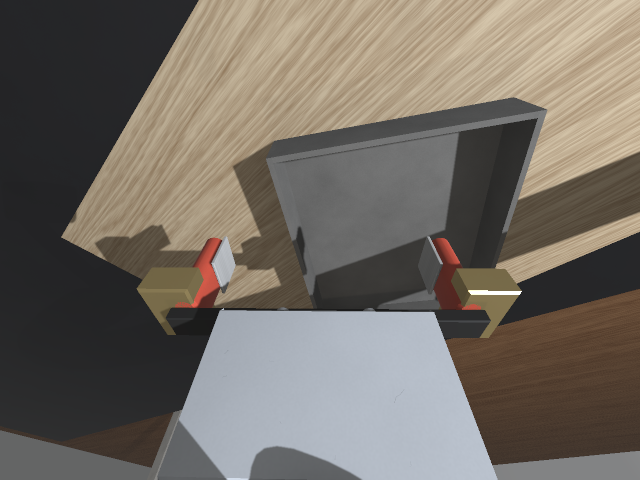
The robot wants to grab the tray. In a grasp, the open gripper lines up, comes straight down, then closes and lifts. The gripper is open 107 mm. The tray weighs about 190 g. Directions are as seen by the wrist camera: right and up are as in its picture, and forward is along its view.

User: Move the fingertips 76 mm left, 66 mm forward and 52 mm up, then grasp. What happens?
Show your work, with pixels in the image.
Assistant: Open fingertips: [165, 183] and [295, 183]
Their height above the table: 12 mm
Way in: clear.
The fingers overlap it by 23 mm from their tips.
Width at the pads: 10 mm
Once gripped, the pads press on it head-on.
Weight: about 190 g
Center of mass: [391, 241], 114 mm horizontally from the middle of where it's gripped
The pads can hold that.
Answer: It's held firmly, and lifts cleanly.
